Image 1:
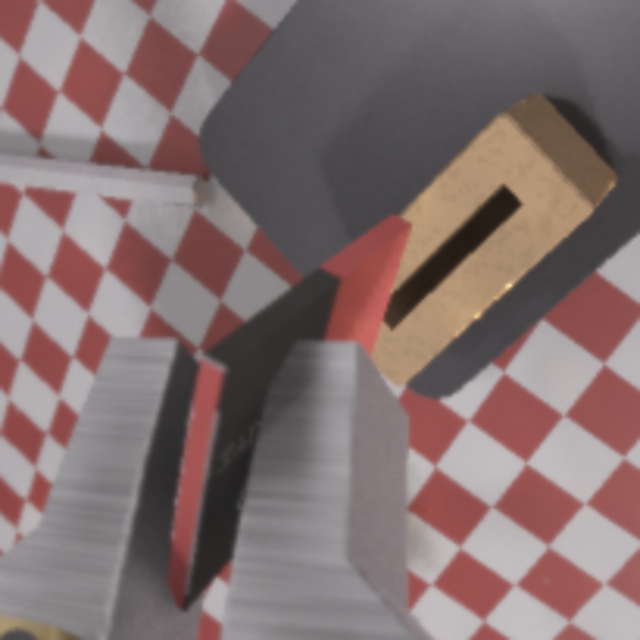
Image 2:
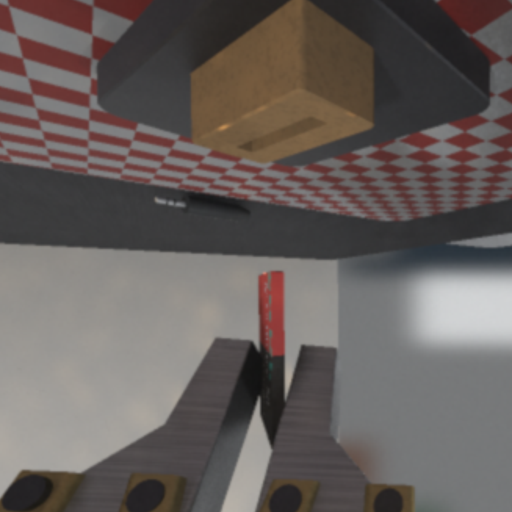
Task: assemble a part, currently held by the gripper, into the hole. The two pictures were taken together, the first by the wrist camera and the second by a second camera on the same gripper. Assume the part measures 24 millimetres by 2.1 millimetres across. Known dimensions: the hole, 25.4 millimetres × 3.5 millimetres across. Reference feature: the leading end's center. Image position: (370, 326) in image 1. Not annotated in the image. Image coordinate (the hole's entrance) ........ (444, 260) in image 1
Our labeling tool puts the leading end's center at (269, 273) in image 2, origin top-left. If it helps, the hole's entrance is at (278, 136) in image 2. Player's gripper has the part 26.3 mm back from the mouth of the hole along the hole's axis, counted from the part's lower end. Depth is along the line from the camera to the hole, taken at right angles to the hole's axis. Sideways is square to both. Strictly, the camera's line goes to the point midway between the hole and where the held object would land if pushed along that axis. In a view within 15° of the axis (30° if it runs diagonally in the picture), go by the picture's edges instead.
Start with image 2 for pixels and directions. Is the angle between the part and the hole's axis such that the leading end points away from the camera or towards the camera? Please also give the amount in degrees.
Away, 0.2°

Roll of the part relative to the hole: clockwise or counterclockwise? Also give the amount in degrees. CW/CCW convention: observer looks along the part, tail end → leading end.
Counterclockwise, 24.0°

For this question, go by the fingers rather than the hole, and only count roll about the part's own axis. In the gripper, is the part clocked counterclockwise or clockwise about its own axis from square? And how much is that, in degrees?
Clockwise, 25.0°

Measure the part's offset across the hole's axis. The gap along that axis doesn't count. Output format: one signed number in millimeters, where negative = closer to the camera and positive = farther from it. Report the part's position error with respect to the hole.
3

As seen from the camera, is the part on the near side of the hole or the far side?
far

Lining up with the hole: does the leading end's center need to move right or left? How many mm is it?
Right, 2 mm

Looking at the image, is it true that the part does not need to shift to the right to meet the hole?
No
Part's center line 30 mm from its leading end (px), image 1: (203, 483)
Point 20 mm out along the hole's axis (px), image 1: (375, 322)
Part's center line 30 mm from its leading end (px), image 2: (271, 421)
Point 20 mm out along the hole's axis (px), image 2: (279, 240)
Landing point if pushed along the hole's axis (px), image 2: (267, 140)
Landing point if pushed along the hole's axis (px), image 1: (463, 242)
